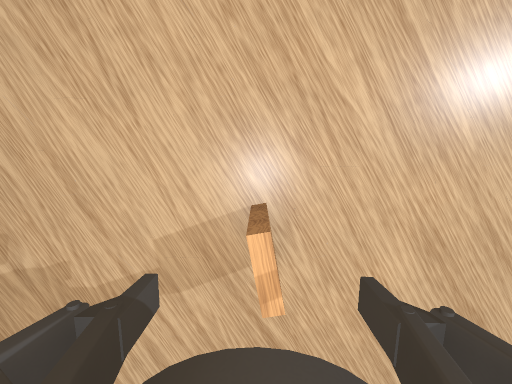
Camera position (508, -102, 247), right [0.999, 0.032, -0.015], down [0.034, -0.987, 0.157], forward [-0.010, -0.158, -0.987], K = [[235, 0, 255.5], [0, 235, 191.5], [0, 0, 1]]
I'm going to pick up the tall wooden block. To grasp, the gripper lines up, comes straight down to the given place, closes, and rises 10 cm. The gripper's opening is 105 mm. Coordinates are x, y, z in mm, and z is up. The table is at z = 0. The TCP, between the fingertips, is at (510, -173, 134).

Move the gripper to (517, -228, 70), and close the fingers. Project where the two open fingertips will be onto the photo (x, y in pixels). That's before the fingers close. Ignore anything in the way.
(201, 308) and (328, 310)

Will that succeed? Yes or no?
No

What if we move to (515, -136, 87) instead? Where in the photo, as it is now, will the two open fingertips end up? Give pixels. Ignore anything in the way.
(192, 203) and (343, 205)

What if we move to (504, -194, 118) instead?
(160, 307) and (334, 310)

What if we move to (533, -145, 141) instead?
(199, 246) and (423, 249)
